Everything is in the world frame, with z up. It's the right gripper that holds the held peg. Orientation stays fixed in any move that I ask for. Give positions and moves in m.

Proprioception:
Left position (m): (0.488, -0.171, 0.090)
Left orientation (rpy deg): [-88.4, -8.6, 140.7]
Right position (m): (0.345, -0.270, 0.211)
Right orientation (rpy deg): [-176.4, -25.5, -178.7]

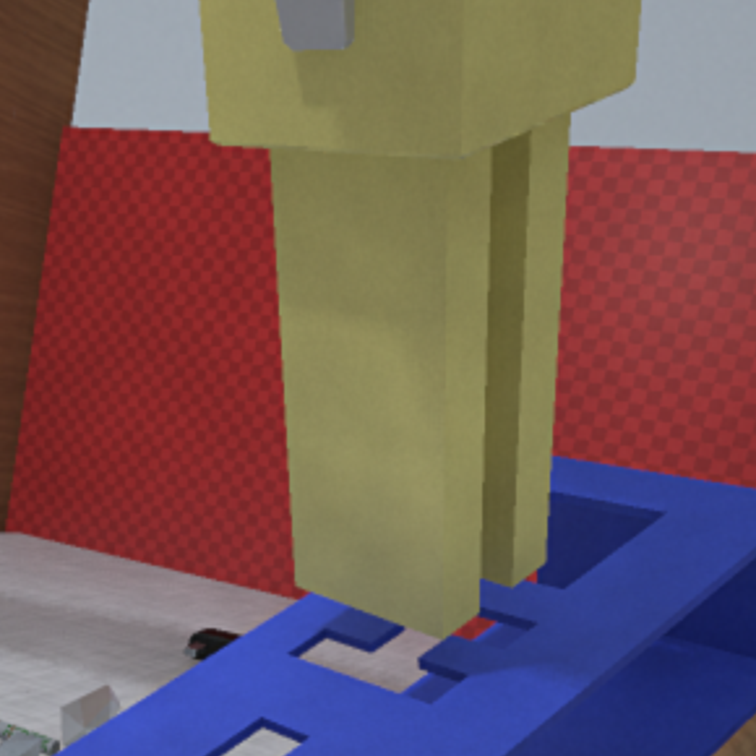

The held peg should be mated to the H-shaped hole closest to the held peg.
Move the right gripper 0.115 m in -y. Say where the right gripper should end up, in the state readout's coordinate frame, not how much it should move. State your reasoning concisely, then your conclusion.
Now at (0.345, -0.270, 0.211)
Move by (0.000, -0.115, 0.000)
x: 0.345 + 0.000 = 0.345
y: -0.270 - 0.115 = -0.385
z: 0.211 + 0.000 = 0.211
Answer: (0.345, -0.385, 0.211)

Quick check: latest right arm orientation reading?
[-176.4, -25.5, -178.7]
